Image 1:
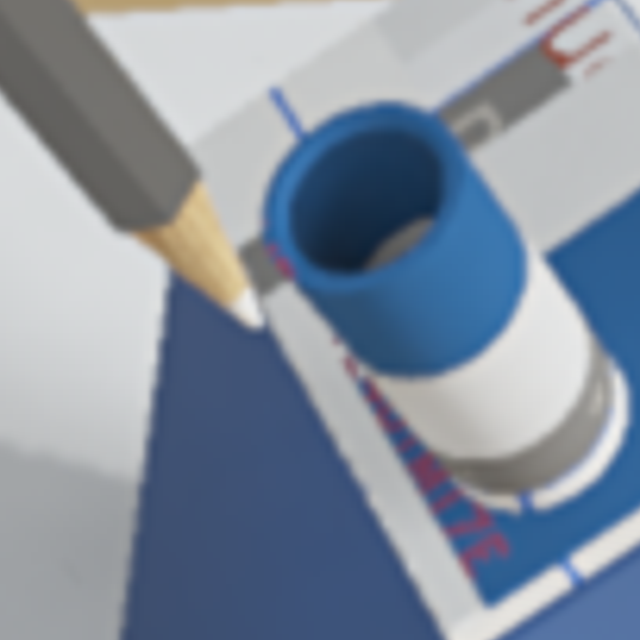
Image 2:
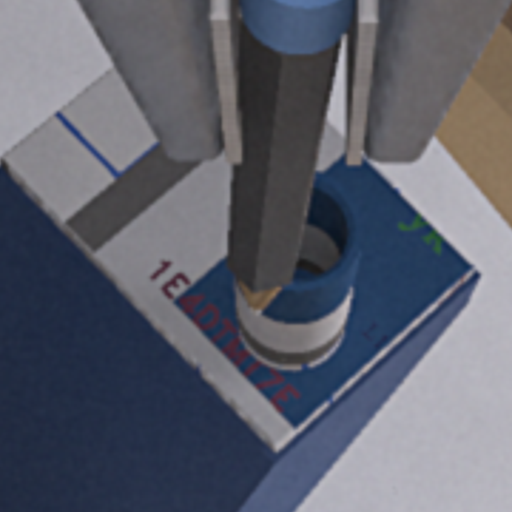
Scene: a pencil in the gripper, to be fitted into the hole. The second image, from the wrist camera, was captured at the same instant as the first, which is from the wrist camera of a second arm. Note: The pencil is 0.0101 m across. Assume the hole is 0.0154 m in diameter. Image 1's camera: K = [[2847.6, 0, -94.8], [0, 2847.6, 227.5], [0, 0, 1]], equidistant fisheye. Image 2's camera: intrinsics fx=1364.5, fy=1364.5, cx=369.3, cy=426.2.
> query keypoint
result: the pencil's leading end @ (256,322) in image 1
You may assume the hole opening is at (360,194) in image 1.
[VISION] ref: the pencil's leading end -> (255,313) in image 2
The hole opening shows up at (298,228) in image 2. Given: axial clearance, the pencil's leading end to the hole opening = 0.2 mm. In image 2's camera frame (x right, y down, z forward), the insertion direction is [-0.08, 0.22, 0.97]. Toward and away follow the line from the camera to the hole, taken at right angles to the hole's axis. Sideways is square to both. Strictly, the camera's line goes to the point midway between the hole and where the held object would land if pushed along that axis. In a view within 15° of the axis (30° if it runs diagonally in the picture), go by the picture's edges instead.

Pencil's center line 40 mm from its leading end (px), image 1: (62,79)
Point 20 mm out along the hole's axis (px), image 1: (268,74)
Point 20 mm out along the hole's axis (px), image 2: (302,175)
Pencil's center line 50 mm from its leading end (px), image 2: (273,178)
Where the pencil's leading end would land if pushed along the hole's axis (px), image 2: (255,313)
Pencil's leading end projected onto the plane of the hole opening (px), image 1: (257,323)
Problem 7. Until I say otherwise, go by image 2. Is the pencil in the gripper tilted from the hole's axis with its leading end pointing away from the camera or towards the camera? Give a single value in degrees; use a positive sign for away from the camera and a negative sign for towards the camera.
0
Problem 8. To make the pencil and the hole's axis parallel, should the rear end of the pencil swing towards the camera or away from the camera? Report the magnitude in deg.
0°
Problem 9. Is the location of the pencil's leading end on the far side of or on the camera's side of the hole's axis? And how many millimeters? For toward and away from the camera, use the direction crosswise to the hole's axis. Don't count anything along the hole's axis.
Camera's side, 14 mm
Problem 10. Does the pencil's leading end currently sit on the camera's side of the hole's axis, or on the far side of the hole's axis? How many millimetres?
Camera's side, 14 mm
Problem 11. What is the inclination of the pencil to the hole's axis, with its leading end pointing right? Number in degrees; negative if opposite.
-2
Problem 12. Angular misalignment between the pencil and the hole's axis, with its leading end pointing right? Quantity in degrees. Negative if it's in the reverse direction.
-2
